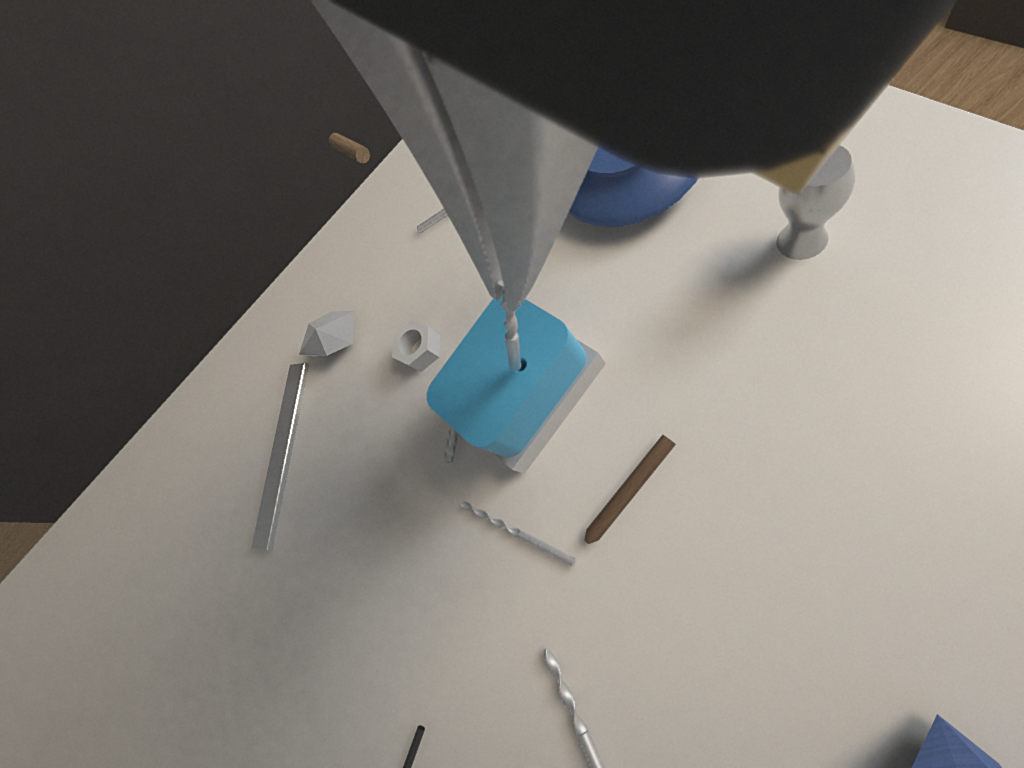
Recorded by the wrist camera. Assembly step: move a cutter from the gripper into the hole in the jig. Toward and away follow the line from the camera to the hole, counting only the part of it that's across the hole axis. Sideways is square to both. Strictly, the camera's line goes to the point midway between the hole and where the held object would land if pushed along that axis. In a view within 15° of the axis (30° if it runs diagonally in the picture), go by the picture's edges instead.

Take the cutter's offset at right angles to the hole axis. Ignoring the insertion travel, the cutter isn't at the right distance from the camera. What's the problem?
It's too close to the camera.

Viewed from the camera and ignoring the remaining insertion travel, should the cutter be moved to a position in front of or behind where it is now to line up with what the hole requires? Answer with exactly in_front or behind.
behind

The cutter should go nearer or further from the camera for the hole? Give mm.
Further, 2 mm.

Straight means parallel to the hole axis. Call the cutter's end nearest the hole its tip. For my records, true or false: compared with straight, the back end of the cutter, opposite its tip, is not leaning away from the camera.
True

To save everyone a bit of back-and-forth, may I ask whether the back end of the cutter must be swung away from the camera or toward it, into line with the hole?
Away

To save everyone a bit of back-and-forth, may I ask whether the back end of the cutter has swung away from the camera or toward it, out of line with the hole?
Toward

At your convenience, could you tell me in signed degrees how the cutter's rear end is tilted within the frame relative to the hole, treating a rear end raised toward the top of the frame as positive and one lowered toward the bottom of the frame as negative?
+18°

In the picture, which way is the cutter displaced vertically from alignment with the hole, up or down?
Down
